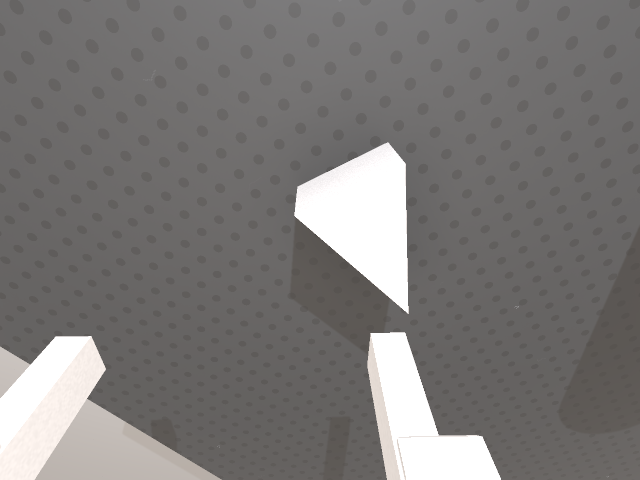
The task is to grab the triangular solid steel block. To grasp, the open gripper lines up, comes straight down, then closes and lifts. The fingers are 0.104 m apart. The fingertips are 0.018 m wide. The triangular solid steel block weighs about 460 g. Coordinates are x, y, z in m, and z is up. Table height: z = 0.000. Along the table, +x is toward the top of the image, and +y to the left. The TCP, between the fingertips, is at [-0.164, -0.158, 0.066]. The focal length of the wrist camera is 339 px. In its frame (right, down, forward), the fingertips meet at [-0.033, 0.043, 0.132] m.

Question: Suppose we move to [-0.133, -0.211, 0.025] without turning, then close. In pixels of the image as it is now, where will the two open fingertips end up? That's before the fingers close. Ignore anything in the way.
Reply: [247, 230] and [476, 229]

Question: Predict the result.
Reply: It's held firmly, and lifts cleanly.

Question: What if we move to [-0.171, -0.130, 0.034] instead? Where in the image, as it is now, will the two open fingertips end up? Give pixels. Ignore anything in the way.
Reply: [81, 310] and [299, 308]

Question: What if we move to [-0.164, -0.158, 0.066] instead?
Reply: [99, 351] and [368, 348]

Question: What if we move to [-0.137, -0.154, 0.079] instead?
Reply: [36, 323] and [368, 319]

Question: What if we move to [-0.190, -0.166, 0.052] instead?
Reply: [152, 366] and [377, 363]

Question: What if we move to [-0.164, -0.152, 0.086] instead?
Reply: [47, 399] and [358, 395]

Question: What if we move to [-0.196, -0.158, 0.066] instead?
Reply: [123, 404] and [363, 400]

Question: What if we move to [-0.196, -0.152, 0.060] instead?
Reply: [115, 391] and [347, 388]

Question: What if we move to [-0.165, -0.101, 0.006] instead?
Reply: [54, 268] and [248, 266]
